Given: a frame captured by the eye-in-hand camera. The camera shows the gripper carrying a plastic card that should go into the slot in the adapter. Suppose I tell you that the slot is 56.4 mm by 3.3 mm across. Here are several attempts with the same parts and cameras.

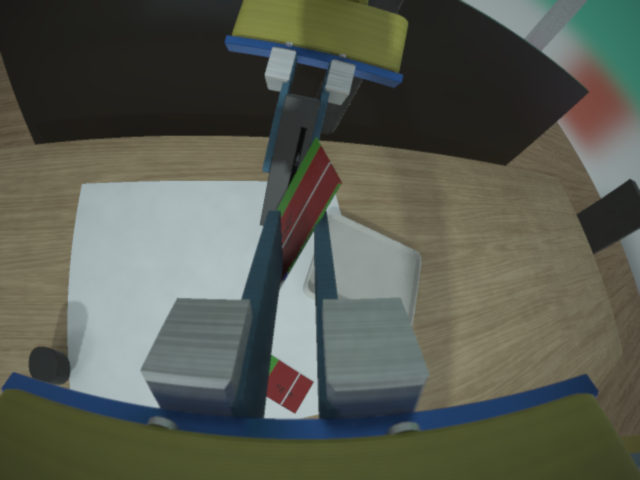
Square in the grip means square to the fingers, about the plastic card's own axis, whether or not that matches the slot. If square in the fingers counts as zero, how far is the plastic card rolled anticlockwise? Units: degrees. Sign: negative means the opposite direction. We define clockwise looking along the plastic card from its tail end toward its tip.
-29

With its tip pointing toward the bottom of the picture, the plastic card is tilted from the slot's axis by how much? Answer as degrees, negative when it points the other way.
-1

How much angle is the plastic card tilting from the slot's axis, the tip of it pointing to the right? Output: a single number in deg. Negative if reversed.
-4

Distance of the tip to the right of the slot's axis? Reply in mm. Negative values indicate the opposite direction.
0.5

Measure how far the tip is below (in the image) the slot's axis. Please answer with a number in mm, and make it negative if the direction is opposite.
0.5
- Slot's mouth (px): (293, 173)
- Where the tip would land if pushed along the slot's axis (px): (294, 174)
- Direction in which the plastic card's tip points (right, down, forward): [-0.09, -0.45, 0.89]

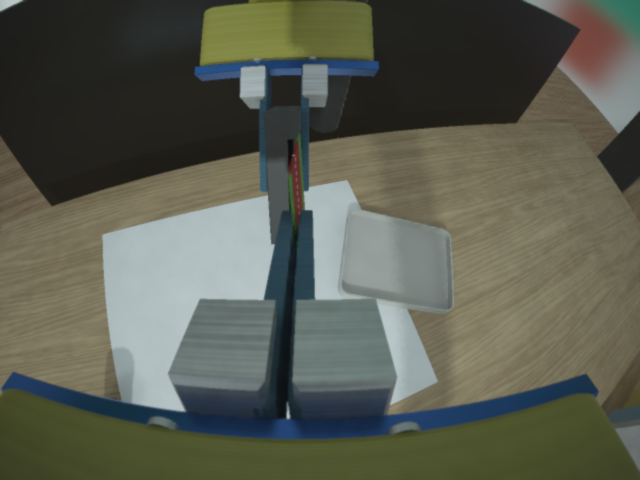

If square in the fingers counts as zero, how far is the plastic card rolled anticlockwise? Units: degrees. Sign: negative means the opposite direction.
3

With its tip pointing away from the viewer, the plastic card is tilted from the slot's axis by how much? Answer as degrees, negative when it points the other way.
0

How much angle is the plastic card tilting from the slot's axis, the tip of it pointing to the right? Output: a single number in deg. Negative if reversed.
0

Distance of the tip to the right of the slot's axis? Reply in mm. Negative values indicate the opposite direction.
5.7

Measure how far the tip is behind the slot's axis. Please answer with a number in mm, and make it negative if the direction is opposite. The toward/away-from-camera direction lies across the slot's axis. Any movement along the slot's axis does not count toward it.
-7.0
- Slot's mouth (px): (291, 186)
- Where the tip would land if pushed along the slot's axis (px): (302, 176)
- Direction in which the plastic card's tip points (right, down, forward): [-0.03, -0.44, 0.90]

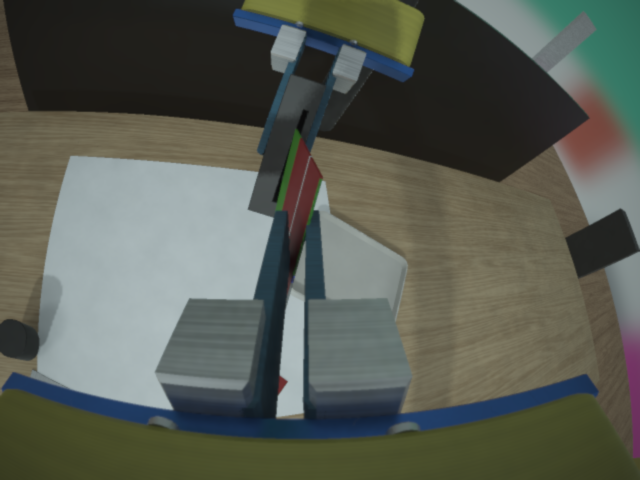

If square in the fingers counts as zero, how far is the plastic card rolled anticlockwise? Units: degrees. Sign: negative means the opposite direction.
-15

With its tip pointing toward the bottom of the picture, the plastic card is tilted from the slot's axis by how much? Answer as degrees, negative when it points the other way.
-3

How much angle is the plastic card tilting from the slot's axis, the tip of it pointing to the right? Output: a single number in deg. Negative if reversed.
-7

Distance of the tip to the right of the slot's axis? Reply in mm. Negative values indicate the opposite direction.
-2.9

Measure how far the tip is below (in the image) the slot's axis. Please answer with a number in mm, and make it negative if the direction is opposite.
9.3
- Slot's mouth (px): (289, 157)
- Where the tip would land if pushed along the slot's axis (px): (284, 173)
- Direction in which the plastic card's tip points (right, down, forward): [-0.15, -0.48, 0.86]

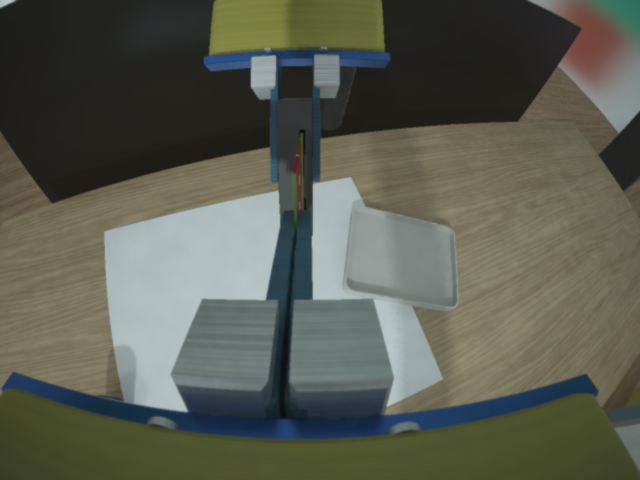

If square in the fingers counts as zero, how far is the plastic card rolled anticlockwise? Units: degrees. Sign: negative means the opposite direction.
0

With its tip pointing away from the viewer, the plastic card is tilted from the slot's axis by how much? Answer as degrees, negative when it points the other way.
0

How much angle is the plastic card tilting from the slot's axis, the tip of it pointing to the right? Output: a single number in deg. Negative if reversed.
0

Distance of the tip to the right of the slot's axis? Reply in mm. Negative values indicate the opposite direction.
0.0

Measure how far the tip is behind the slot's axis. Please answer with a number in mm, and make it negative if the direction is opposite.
0.0
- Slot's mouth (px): (302, 177)
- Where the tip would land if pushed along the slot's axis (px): (302, 177)
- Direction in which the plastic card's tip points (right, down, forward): [-0.03, -0.44, 0.90]

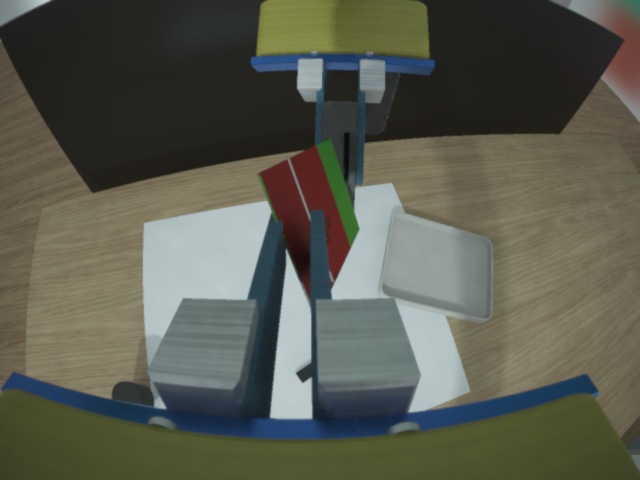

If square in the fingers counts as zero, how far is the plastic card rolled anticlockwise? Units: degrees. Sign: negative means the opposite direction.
20

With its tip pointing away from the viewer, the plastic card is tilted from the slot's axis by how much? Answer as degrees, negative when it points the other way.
0

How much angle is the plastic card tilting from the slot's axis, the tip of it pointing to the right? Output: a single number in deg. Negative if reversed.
11

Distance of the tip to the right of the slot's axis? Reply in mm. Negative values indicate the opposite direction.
0.0

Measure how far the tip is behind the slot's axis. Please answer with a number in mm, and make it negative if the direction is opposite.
0.0
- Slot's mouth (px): (345, 180)
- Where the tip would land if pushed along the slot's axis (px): (345, 180)
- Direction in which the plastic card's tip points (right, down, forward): [0.28, -0.40, 0.87]

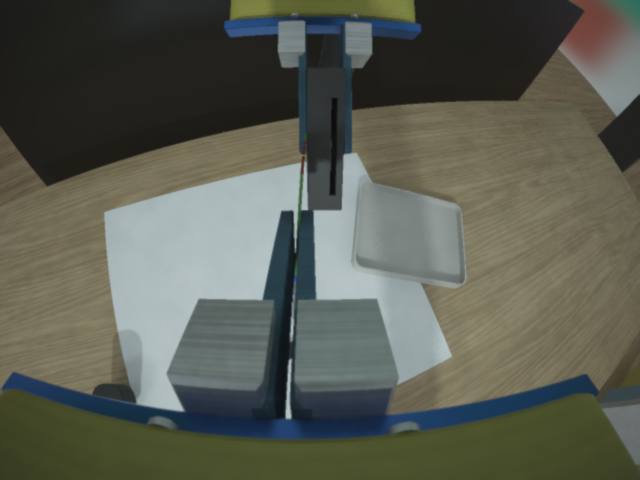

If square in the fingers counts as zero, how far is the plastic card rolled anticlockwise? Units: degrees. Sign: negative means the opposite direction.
-4

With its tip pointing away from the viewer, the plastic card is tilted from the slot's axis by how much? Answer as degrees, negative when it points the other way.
4

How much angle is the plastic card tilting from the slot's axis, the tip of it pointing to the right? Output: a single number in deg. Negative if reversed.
1

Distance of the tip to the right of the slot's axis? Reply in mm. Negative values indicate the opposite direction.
-19.6

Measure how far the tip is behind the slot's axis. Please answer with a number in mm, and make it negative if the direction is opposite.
15.4
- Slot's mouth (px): (333, 148)
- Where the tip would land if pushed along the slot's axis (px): (302, 179)
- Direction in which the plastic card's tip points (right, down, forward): [-0.03, -0.44, 0.90]

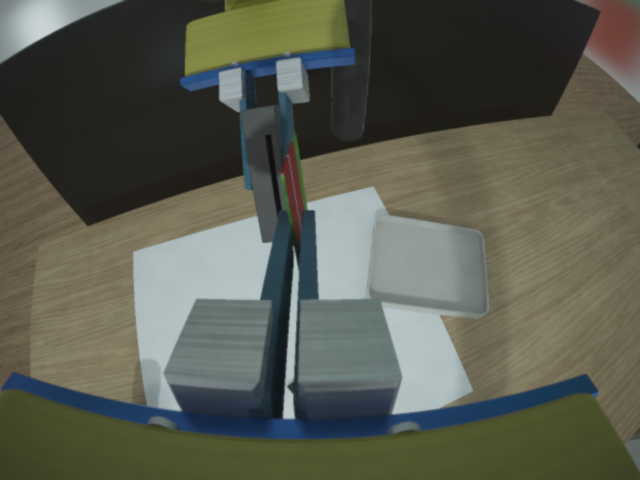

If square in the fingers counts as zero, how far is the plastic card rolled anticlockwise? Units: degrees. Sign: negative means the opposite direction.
8

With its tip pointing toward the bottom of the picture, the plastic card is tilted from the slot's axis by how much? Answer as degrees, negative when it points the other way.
-3

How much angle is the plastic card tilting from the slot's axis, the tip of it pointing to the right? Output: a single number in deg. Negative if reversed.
-7

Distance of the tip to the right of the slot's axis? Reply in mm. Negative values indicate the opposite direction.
17.0

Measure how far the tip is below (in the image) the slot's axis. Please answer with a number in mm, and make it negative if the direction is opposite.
-2.3
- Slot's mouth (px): (274, 182)
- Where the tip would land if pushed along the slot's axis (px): (303, 178)
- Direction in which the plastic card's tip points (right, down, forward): [-0.03, -0.44, 0.90]

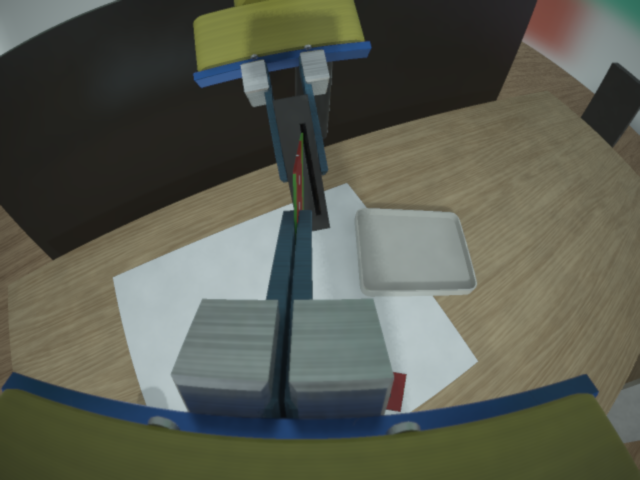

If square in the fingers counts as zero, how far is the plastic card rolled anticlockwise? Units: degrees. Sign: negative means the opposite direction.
0

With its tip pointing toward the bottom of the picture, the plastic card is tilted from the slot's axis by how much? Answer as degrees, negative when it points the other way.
-4

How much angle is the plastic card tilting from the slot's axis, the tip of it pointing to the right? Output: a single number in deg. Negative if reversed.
4

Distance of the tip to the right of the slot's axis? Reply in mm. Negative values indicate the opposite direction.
-5.4

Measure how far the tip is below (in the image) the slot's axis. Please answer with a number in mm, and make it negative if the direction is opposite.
3.9
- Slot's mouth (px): (310, 170)
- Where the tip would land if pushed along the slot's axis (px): (301, 177)
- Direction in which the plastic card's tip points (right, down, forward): [-0.03, -0.44, 0.90]
